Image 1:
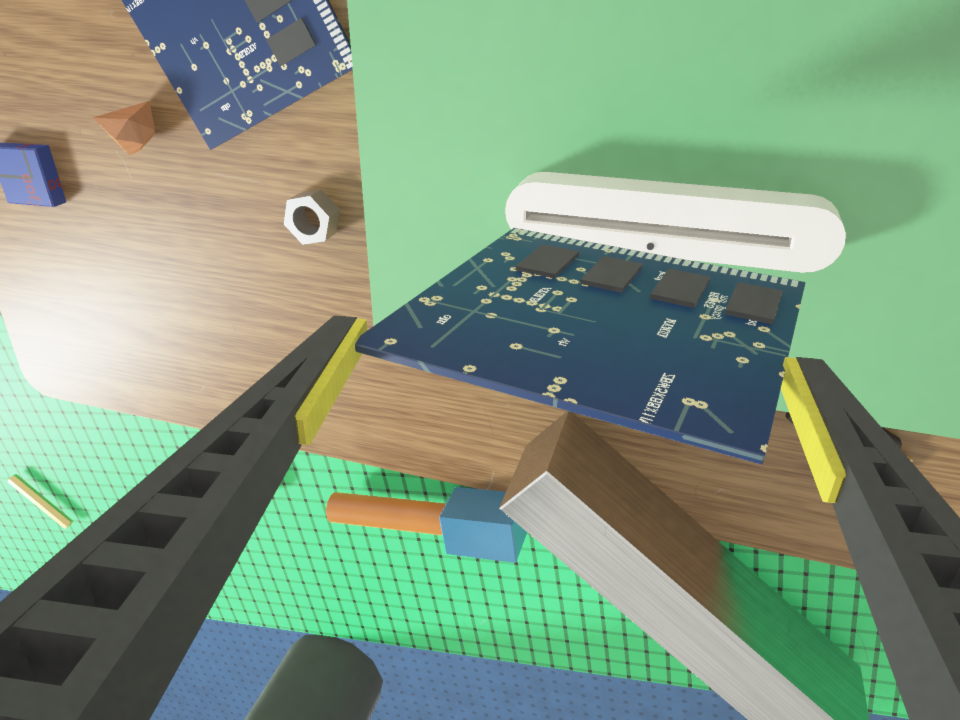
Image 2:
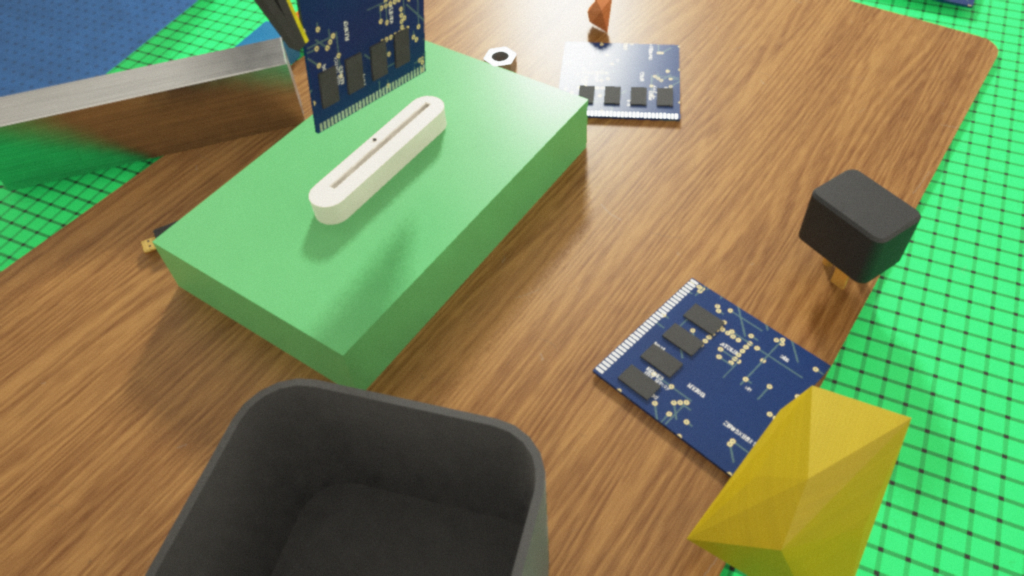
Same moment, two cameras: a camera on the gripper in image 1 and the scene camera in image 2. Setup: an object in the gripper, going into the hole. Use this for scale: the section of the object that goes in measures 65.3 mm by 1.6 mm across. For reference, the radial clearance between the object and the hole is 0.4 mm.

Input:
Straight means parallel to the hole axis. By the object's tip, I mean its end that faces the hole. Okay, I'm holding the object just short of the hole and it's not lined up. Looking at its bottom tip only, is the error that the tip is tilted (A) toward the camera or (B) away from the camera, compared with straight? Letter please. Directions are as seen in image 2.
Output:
A
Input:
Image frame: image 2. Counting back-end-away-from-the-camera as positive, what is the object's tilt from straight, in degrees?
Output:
4.8 degrees
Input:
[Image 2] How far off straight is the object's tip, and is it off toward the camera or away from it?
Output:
4.8°, toward the camera
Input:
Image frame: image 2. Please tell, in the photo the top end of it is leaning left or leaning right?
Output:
right
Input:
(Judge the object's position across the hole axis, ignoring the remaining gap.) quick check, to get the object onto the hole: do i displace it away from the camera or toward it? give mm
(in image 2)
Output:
away from the camera, 2.8 mm
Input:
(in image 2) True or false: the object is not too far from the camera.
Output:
True
